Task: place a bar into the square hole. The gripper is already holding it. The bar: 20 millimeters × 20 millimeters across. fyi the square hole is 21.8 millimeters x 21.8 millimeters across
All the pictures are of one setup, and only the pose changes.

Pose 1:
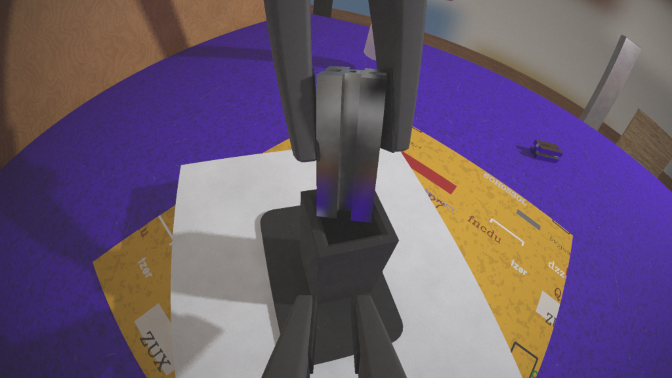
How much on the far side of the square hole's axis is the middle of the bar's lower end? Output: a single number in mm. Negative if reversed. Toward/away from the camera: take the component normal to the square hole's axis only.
2.3

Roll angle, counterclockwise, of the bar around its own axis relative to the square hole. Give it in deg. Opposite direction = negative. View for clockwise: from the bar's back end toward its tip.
-27

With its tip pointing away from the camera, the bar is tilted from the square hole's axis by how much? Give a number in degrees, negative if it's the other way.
-14
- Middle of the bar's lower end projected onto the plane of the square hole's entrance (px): (346, 209)
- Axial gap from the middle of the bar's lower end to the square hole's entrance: 3.7 mm

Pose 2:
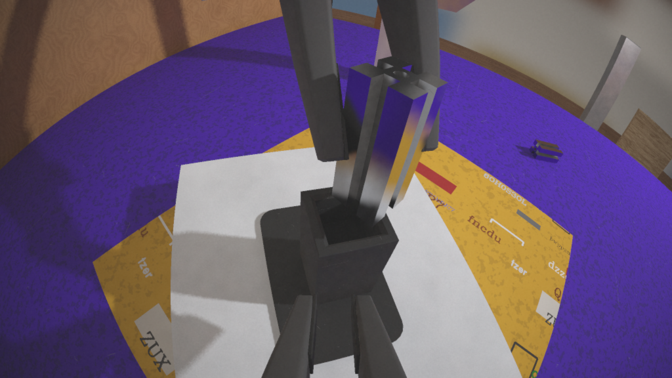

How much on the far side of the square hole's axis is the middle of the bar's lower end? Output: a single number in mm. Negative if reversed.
3.9

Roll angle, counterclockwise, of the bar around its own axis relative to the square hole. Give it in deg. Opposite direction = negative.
30

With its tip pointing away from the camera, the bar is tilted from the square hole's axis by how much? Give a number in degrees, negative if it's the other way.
0
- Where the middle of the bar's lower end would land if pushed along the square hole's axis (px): (364, 210)
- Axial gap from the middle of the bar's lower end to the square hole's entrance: 8.6 mm

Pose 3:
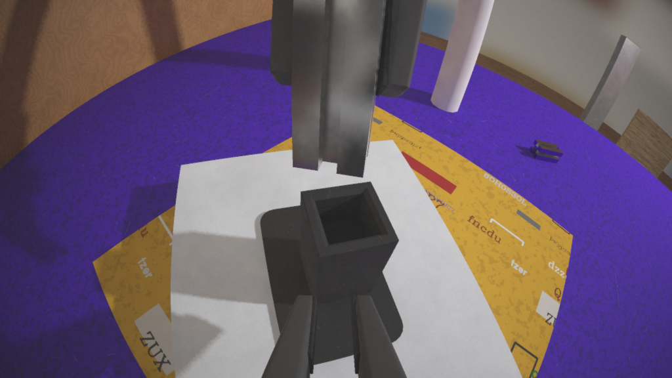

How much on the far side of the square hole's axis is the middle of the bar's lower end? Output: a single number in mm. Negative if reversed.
-3.6

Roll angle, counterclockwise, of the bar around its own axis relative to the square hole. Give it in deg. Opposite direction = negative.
-28

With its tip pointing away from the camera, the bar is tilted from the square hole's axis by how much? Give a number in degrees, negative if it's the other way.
-12
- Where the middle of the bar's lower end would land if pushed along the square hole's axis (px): (326, 218)
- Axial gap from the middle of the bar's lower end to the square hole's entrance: 32.1 mm

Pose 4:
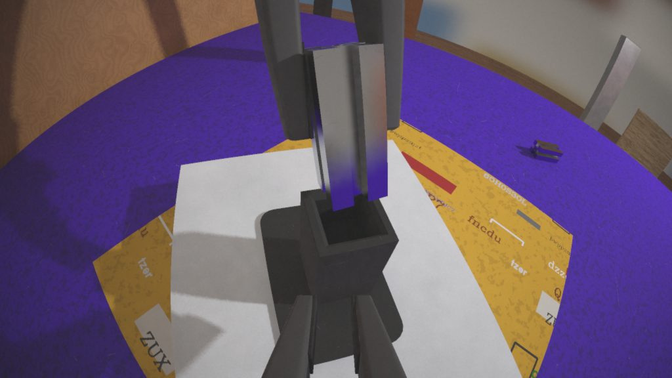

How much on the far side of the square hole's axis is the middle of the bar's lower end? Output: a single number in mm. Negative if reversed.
1.6

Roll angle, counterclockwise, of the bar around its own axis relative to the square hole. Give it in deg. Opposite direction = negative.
2

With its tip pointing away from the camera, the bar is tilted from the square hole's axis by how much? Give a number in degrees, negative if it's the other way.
-13
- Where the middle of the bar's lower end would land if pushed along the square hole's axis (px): (346, 211)
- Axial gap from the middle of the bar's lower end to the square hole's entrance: 13.1 mm
